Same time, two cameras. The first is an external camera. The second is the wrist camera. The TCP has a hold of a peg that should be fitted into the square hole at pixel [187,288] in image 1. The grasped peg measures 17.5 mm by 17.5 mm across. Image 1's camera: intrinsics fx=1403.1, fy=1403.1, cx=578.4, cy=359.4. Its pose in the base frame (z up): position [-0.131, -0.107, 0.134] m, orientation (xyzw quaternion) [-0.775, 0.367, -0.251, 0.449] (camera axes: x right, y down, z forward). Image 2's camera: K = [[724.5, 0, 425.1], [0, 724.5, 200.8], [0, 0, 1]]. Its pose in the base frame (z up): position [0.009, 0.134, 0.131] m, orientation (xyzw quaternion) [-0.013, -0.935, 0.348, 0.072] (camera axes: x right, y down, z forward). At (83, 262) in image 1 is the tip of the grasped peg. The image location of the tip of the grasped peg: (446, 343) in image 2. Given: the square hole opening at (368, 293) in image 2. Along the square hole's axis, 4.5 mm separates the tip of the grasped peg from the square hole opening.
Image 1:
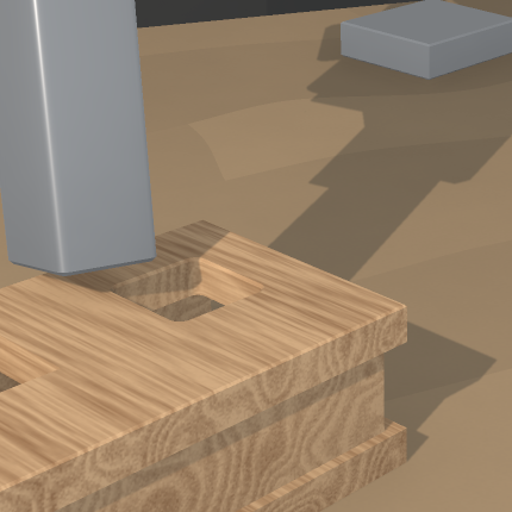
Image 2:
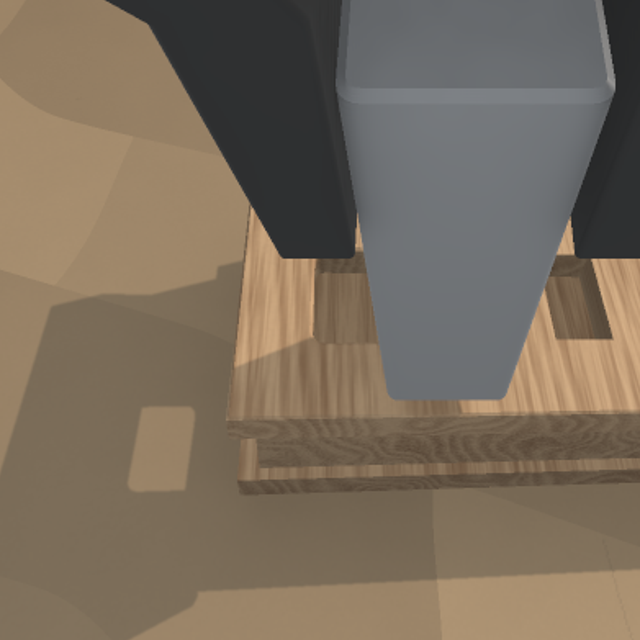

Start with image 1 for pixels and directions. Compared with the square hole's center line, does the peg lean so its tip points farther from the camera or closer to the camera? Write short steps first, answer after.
If it were straight, the peg would be seen about 66° from end-on
It's seen about 79° from end-on
Its top leans 79 - 66 = 13° farther from the camera, so its tip points closer to the camera
Answer: closer
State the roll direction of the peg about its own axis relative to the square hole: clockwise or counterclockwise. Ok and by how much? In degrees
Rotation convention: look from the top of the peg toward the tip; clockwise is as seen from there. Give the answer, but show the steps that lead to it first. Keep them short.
Across its tip, its midline runs from (36, 269) to (127, 254)
Matched to the square hole, that would run from (38, 270) to (125, 254)
So it's rolled about 4° clockwise
Answer: 4 deg clockwise
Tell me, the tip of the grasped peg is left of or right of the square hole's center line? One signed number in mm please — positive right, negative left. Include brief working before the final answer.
Tip at (83, 262), square hole at (187, 288)
Gap along the axis ≈ 4.5 mm
Pushed straight in, it lands at (86, 286)
Its miss has a component of 101.1 px left
Scale that way ≈ 6.34 px/mm
Offset = 101.1 / 6.34 = 15.9 mm
Answer: -15.9
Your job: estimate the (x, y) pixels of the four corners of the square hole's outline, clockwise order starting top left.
(108, 288), (195, 256), (265, 287), (179, 322)
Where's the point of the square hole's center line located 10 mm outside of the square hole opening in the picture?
(183, 232)
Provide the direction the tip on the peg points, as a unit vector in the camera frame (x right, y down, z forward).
[0.00, 0.96, 0.27]
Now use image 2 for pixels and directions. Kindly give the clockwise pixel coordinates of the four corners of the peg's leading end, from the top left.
(394, 293), (497, 293), (502, 396), (391, 396)
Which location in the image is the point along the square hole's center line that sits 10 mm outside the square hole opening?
(373, 257)
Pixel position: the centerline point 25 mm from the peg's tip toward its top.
(451, 275)
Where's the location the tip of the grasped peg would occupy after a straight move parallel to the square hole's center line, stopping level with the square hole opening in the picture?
(442, 358)
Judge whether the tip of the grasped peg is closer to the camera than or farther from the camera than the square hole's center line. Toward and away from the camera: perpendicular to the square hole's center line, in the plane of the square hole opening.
closer
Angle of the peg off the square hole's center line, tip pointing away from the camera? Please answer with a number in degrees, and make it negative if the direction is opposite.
+12
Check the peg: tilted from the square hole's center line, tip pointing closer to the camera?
no
